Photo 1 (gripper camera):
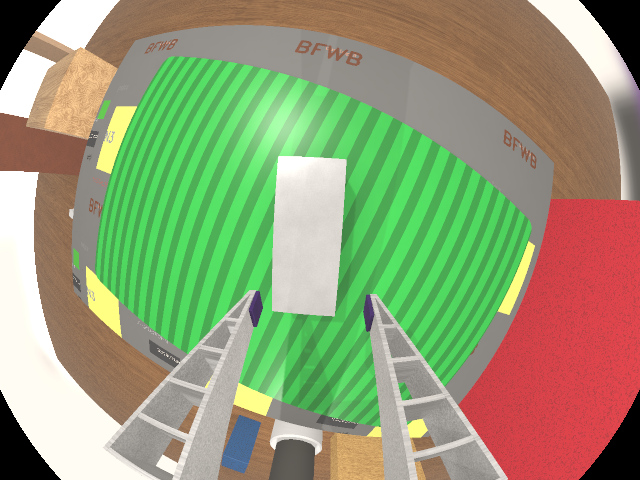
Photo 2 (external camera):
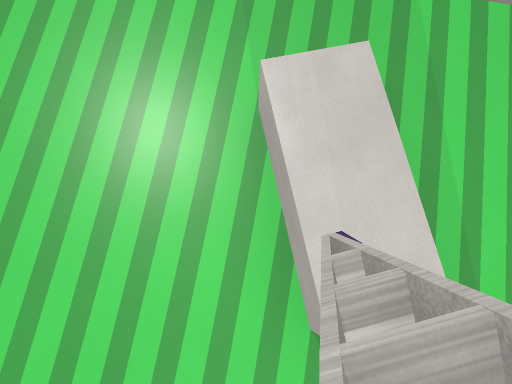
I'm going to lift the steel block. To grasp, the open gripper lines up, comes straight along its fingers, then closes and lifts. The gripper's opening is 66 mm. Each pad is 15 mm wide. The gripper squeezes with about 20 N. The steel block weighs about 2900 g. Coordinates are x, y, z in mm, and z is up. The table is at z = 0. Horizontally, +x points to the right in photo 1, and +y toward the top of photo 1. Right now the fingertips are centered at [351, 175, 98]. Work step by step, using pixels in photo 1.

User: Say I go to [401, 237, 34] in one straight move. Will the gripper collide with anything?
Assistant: Path of the gripper's tip: [312, 302] to [373, 205]
Height above the table: 98 mm to 34 mm
After 73 mm, a finger hits the steel block at [313, 234].
Answer: Yes
